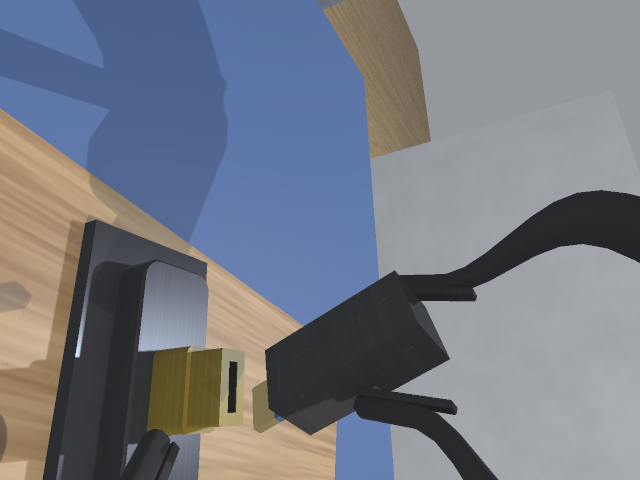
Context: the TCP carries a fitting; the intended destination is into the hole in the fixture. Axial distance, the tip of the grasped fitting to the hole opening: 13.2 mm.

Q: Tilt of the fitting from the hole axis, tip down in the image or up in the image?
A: down
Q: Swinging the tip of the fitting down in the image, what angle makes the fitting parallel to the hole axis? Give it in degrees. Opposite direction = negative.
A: -23
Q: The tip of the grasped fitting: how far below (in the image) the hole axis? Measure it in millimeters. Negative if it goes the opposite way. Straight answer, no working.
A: +8
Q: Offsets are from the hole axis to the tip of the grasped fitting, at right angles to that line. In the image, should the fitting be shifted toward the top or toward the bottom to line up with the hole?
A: Toward the top
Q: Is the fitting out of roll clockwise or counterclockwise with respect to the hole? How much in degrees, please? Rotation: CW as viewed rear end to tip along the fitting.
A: clockwise, 25 degrees
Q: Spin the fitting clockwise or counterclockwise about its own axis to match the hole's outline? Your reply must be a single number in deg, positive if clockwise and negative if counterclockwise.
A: -25
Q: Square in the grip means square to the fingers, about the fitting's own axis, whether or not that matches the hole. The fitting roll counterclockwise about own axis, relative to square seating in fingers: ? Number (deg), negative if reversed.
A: 0
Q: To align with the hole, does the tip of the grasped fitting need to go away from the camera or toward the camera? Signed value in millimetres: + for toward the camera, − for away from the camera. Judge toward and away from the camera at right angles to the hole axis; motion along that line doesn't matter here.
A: -6
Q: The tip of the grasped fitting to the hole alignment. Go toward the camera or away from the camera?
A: away
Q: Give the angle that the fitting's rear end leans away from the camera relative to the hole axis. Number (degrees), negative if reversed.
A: +2
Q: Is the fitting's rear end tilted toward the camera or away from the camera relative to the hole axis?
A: away
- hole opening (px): (232, 386)
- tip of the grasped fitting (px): (255, 410)
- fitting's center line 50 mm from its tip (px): (389, 332)
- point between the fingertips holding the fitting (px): (375, 340)
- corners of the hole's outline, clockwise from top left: (230, 362), (236, 362), (235, 411), (228, 411)
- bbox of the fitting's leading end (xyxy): [252, 389, 259, 432]
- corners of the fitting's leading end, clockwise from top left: (252, 389), (257, 392), (259, 432), (253, 429)
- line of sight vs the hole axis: 52 degrees
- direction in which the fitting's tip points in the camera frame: [-0.81, 0.54, 0.23]
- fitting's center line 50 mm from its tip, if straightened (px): (408, 402)
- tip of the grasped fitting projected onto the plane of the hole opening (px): (222, 412)
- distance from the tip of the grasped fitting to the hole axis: 10 mm
